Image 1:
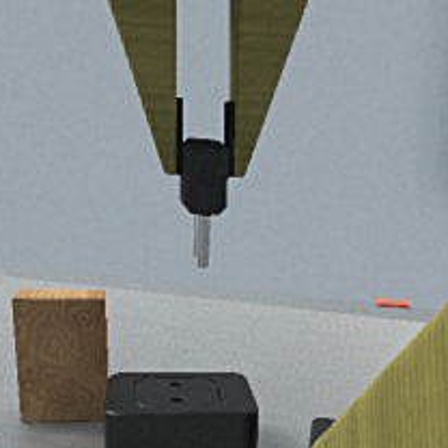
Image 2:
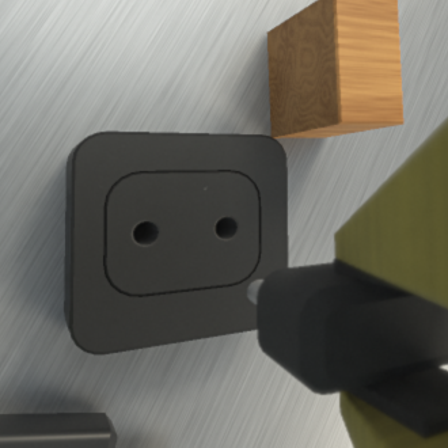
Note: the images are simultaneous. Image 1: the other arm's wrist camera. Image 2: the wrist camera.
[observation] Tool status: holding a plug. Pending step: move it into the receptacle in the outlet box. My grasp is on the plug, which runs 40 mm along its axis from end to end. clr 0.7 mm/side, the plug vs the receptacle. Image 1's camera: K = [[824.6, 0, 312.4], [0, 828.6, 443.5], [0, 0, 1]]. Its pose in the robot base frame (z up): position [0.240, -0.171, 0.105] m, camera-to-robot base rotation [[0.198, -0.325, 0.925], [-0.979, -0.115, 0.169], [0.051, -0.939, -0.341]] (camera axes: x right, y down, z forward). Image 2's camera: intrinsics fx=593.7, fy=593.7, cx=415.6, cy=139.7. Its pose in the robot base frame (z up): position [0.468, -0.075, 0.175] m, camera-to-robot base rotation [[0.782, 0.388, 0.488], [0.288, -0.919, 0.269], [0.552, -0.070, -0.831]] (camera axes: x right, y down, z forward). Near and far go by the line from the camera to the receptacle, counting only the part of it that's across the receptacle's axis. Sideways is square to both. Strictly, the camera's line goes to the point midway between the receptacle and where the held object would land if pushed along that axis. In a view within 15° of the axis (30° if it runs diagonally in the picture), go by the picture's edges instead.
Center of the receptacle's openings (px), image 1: (176, 391)
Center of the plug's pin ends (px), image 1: (200, 261)
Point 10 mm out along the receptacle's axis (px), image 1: (176, 363)
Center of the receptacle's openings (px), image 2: (187, 230)
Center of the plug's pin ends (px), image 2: (305, 284)
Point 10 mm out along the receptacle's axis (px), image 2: (197, 233)
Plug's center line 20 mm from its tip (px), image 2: (350, 302)
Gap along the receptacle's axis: 43.2 mm
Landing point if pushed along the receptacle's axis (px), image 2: (238, 262)
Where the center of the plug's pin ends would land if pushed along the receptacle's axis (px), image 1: (200, 381)
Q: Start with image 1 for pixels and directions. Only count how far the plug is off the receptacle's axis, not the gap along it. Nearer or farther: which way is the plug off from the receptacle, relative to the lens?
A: Farther
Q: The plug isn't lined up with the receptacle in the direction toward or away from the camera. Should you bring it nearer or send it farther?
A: Nearer
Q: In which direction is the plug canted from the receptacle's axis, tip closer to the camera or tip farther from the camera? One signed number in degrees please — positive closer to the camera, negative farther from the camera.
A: -1.3
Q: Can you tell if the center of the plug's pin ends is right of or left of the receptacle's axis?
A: Right
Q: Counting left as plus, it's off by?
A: -8.4 mm
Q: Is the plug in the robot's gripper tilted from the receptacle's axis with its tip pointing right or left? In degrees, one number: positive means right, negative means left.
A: -1.3
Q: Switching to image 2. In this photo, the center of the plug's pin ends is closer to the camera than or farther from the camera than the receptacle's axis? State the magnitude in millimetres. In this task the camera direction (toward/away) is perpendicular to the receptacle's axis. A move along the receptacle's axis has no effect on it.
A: 14.9 mm farther
